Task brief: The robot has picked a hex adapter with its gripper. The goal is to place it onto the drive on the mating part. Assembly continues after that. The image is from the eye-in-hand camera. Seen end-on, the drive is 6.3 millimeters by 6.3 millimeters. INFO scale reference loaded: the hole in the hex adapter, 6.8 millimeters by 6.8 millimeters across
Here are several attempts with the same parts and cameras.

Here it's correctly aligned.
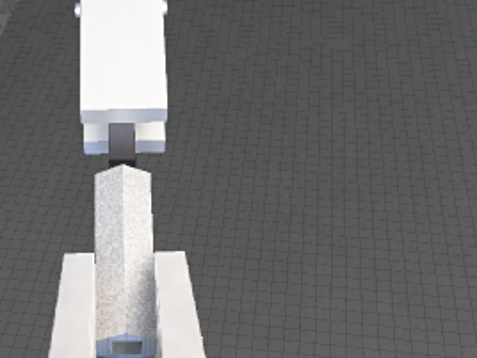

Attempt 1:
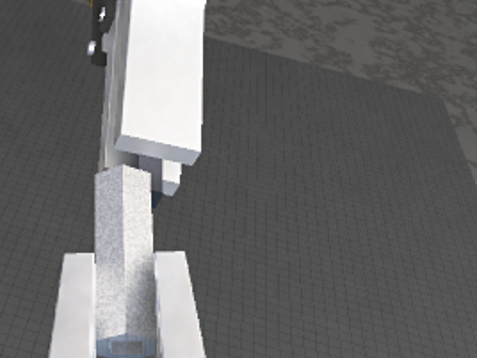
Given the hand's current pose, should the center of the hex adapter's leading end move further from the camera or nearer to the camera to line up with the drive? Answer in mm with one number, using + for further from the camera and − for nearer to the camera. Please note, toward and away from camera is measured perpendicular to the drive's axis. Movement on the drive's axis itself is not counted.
7.1
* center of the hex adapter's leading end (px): (122, 181)
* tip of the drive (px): (147, 198)

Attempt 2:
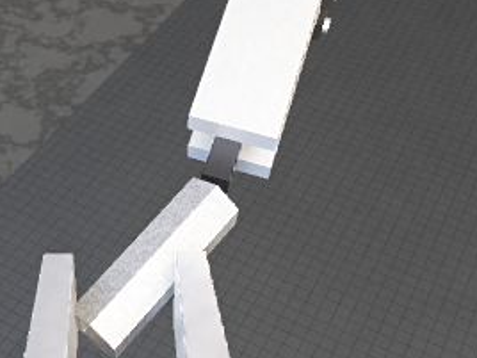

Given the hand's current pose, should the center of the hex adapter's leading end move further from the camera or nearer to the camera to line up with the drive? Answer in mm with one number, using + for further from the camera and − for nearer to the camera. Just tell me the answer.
0.2
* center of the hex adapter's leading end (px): (215, 199)
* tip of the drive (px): (214, 184)

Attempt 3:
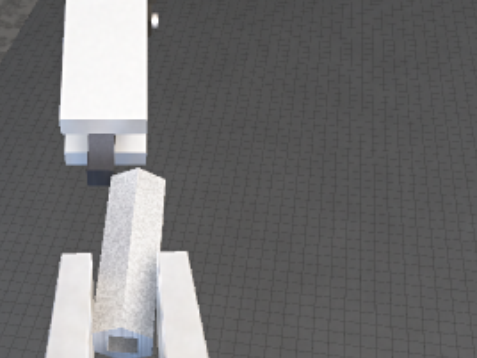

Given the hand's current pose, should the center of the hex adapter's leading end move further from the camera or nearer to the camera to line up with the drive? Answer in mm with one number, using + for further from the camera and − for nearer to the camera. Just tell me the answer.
-1.8
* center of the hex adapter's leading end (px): (138, 186)
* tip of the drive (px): (100, 178)

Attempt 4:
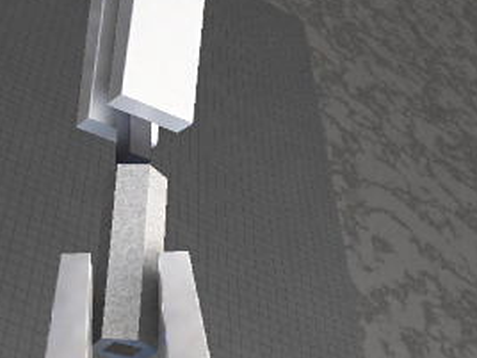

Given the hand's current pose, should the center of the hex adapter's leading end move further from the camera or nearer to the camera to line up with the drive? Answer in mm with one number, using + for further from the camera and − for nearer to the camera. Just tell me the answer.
1.0
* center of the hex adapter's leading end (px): (136, 177)
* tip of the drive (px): (133, 162)
